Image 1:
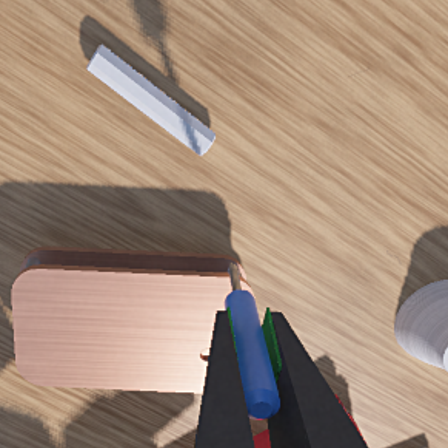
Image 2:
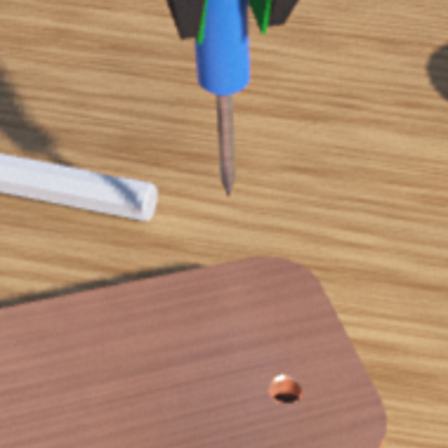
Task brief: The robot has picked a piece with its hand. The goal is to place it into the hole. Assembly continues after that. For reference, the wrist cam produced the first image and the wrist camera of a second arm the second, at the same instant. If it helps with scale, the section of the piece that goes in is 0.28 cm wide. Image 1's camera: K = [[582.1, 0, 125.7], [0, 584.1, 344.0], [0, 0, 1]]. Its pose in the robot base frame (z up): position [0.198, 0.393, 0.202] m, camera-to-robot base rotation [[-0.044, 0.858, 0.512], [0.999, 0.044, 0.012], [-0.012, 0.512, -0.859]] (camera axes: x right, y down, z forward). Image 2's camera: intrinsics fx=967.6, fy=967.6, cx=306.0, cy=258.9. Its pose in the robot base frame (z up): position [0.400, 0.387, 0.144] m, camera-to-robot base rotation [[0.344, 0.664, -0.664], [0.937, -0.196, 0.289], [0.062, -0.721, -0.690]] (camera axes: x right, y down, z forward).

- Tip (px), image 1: [231, 263]
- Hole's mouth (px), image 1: [207, 355]
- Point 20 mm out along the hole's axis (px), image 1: [213, 386]
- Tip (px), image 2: [228, 196]
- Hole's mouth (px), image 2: [286, 389]
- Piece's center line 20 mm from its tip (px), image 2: [224, 109]
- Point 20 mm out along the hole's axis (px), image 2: [292, 304]
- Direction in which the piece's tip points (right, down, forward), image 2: [-0.03, 0.68, 0.73]
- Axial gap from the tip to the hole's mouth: 8 mm
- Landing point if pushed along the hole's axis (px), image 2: [228, 229]
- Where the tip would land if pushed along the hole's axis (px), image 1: [227, 253]
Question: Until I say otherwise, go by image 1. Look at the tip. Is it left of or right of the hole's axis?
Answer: Right
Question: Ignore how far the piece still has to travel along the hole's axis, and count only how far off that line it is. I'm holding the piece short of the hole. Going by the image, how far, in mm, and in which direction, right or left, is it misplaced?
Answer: 16 mm, right
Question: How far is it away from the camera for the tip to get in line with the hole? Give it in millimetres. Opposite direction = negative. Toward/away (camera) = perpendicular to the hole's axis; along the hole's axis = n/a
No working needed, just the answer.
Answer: 36
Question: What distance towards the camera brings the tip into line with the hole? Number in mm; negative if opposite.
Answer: -36
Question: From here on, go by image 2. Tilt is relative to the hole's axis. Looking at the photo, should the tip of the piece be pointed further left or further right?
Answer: It should be pointed further left.
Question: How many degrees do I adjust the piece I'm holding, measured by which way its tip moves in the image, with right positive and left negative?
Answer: -2.1°
